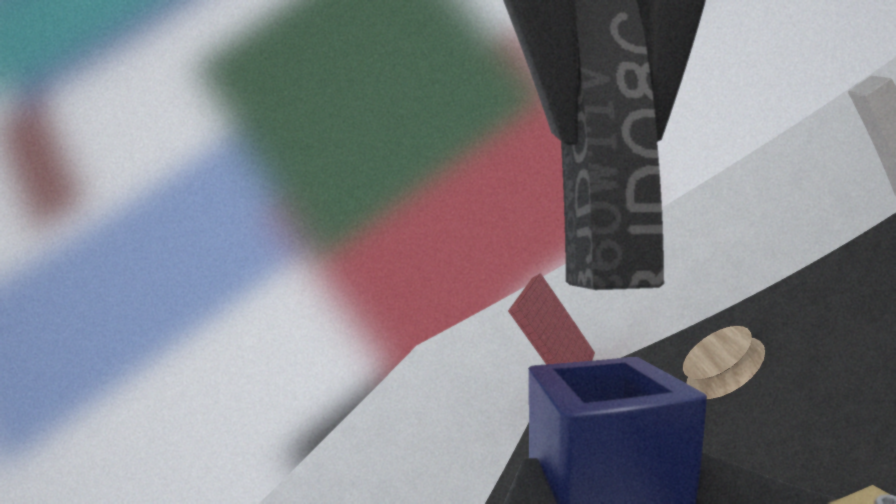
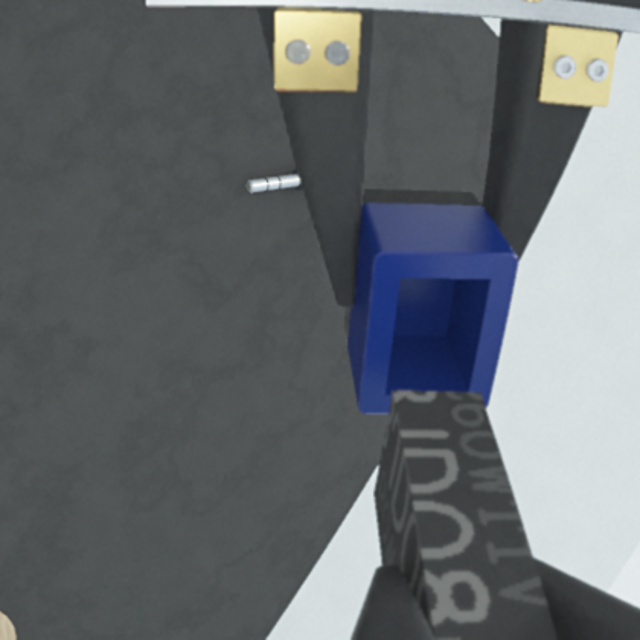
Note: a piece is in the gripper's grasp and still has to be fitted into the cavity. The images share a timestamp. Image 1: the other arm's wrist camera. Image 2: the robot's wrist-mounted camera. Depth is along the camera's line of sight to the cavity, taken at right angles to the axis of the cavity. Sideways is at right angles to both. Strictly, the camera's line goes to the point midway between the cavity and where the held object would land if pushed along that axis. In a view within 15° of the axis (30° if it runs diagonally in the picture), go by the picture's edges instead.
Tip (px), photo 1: (610,286)
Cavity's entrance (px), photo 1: (607,379)
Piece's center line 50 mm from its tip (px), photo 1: (601,98)
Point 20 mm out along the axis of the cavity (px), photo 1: (607,296)
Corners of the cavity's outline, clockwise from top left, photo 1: (552,368), (624,362), (673,392), (583,403)
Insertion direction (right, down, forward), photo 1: [0.04, 1.00, -0.01]
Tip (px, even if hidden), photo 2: (424,442)
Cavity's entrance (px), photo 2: (436,339)
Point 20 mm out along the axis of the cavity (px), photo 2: (456,393)
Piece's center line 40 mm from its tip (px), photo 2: (455,597)
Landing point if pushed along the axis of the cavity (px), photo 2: (408,382)
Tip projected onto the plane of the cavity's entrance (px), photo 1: (611,366)
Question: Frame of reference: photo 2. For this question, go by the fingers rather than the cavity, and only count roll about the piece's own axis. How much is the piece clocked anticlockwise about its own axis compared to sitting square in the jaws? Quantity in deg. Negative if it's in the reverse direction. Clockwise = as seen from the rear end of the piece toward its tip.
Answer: -1
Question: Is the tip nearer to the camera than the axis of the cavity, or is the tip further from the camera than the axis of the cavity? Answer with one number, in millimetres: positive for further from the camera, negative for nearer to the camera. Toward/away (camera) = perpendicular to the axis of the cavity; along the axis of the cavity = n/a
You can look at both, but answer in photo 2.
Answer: 9.1
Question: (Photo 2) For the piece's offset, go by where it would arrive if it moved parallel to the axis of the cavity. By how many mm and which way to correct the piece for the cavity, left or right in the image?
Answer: 9.2 mm right
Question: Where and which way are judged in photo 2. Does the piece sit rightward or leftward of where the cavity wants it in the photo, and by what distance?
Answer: Leftward, 9.2 mm
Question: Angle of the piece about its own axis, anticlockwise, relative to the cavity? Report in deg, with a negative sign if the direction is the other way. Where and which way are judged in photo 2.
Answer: -1
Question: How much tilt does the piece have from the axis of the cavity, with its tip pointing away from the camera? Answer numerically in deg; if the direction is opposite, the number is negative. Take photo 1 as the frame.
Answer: -1
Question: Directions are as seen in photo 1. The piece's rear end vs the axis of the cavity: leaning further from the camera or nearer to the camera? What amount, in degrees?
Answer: Further, 1 degree
